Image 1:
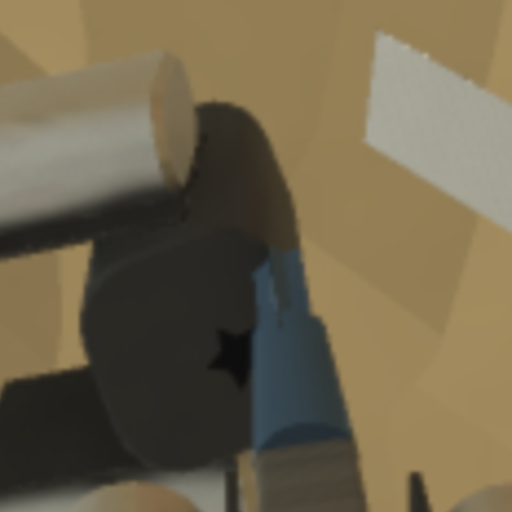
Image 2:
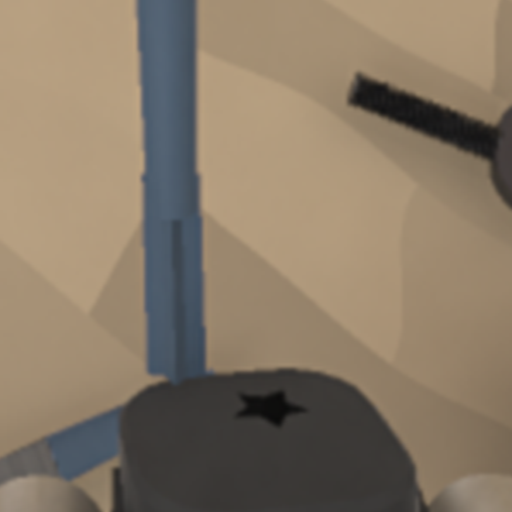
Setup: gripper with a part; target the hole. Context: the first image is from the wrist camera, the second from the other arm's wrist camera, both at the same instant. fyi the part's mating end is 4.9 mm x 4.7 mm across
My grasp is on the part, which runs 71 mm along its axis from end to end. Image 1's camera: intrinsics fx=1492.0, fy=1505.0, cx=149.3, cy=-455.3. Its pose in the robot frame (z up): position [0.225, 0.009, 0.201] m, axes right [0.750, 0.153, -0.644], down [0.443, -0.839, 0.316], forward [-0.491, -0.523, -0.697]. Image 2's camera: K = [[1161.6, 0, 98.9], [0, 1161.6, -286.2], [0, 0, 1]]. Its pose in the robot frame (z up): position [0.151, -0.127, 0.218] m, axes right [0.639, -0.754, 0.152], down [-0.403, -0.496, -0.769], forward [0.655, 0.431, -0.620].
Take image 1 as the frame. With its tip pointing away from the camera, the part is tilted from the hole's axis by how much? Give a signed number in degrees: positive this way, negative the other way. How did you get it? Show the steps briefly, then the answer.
If it were straight, the part would be seen about 23° from end-on
It's seen about 23° from end-on
Its back end leans 23 - 23 = 0°
Answer: 0

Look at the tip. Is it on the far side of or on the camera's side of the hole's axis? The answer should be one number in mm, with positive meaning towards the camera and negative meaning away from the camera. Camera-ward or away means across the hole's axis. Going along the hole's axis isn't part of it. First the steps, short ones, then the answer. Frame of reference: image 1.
Image 1: tip at (281, 267), hole at (239, 355)
Image 2: tip at (177, 371), hole at (268, 407)
Let g be the gap along the axis, d the offset away from image 1's camera, and s the offset to the right in image 1
s ≈ 4.6 mm
In image 1 it looks -7.0 mm out along the axis: 0.43 g + 0.9 d - 0.03 s = -7.0
In image 2 it looks 2.3 mm out along the axis: 0.9 g - 0.03 d + 0.43 s = 2.3
Solving: g = 0.1 mm, d = -7.7 mm
Answer: 7.7

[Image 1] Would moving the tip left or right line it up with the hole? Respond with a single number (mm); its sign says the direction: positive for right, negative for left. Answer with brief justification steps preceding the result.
Tip at (281, 267), hole at (239, 355)
Gap along the axis ≈ 0.2 mm
Pushed straight in, it lands at (281, 266)
Its miss has a component of 49.3 px right
Scale that way ≈ 10.75 px/mm
Offset = 49.3 / 10.75 = 4.6 mm
Answer: -4.6
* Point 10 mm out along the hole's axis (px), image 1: (241, 412)
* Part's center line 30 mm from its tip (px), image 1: (305, 448)
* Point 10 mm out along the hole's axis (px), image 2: (263, 273)
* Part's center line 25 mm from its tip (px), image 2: (168, 61)
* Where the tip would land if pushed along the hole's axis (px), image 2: (177, 373)

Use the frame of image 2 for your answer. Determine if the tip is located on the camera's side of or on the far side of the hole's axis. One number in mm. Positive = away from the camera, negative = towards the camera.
5.4

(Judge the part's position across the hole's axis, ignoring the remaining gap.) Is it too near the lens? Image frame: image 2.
No
